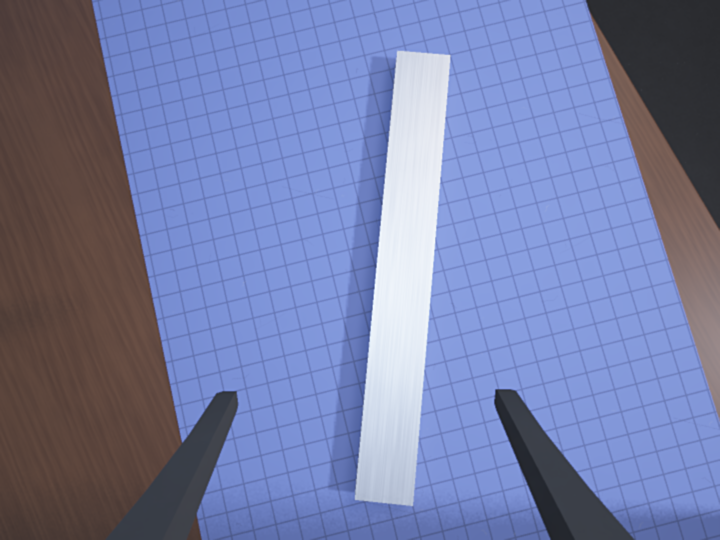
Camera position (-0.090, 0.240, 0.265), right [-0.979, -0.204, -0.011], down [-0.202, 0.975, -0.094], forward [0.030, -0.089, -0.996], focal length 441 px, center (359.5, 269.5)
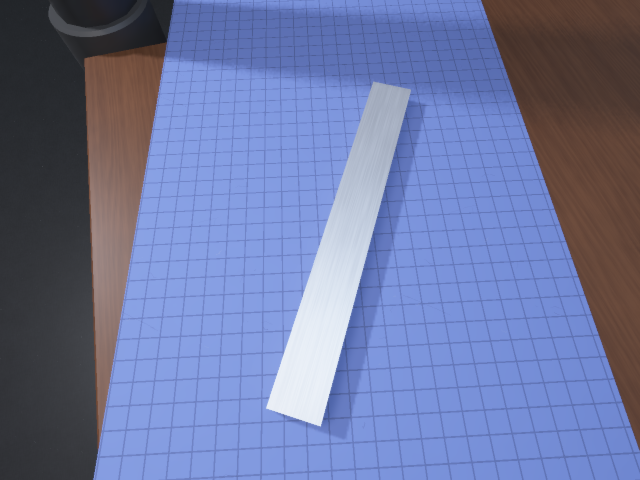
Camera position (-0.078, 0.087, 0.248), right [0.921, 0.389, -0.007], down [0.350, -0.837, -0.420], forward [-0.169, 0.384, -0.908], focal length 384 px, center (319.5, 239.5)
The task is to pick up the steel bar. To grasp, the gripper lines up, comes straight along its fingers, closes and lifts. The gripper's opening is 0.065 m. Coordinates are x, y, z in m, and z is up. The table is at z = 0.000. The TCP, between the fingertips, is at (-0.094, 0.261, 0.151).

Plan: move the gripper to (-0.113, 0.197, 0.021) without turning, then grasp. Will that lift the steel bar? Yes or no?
No

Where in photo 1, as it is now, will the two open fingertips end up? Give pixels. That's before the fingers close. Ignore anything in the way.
(362, 245) and (479, 244)

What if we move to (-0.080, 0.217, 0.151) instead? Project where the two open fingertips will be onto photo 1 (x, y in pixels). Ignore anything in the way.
(222, 222) and (470, 219)

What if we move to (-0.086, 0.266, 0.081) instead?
(263, 373) and (422, 371)

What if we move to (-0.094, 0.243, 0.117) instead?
(279, 323) and (474, 321)
